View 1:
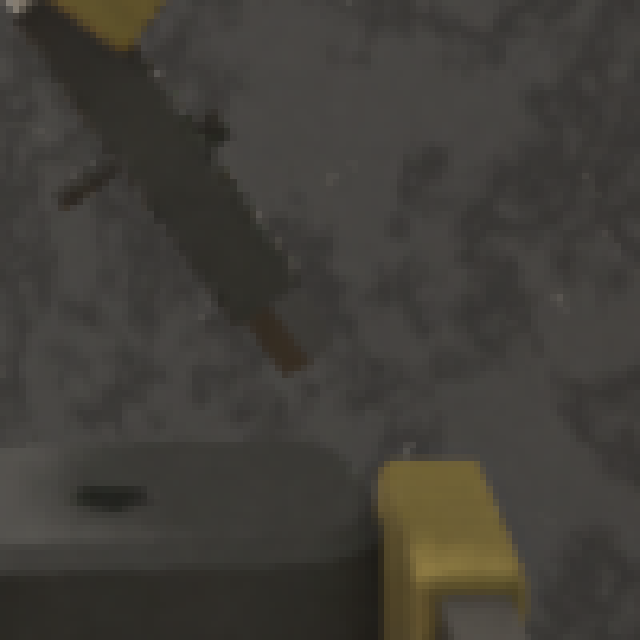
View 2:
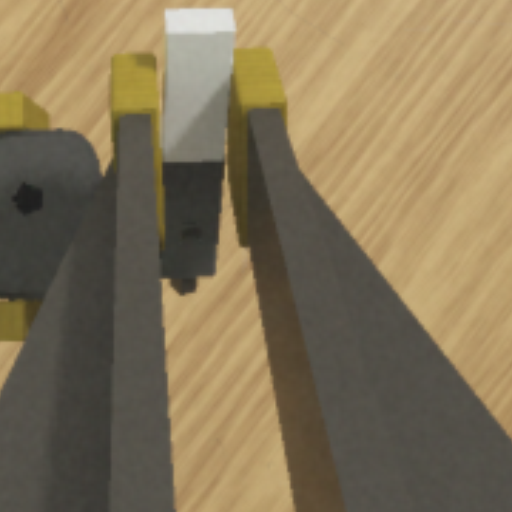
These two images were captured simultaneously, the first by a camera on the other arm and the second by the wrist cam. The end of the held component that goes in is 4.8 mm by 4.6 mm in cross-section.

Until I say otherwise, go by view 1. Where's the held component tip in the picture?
[309, 357]
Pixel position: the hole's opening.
[112, 495]
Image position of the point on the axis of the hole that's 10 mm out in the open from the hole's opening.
[109, 347]
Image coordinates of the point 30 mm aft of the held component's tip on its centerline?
[75, 32]
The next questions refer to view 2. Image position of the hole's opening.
[28, 199]
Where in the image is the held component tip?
[183, 285]
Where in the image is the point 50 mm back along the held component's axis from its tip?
[196, 73]
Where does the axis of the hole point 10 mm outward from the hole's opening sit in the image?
[22, 193]
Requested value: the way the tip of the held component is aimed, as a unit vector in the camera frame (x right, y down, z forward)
[-0.01, 0.77, 0.64]
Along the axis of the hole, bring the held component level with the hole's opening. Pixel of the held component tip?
[183, 285]
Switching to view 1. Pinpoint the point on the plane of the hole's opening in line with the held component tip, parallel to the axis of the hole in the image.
[309, 375]
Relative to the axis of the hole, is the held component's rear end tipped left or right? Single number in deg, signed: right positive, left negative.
-35
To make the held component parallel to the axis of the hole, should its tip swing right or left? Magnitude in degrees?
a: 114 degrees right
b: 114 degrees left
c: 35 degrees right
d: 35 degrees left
d
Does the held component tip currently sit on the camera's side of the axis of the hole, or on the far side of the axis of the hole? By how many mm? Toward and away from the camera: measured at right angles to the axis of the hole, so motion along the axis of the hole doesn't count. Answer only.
far side, 27.8 mm
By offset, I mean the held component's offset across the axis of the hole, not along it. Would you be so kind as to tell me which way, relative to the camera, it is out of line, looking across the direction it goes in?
Away from the camera
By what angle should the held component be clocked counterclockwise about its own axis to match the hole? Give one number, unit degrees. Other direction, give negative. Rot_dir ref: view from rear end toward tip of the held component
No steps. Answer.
0
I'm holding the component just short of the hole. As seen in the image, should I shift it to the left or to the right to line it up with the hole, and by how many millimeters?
To the left, 13.8 mm
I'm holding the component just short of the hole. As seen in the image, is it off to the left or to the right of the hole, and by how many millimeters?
To the right, 13.8 mm
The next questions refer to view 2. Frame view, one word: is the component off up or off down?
down
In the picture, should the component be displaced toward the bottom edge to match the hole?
No
